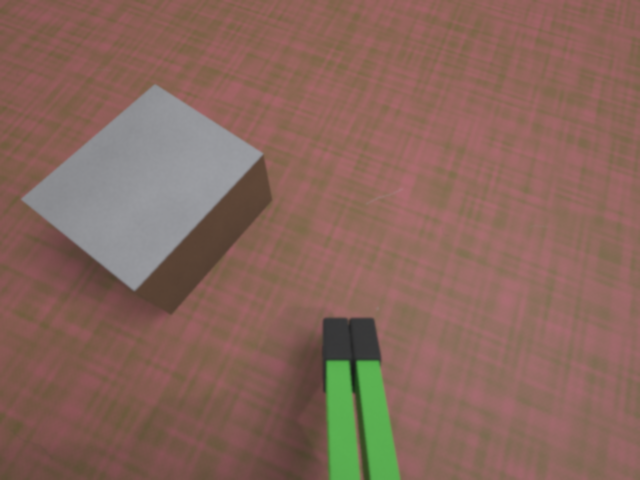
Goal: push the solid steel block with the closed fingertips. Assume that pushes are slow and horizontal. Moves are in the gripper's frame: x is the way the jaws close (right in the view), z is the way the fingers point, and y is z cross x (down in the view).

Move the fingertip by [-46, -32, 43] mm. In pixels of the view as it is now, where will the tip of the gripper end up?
[207, 175]

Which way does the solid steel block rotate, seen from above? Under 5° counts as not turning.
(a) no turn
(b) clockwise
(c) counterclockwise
c

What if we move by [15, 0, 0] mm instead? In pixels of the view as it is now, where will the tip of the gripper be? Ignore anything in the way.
[398, 335]
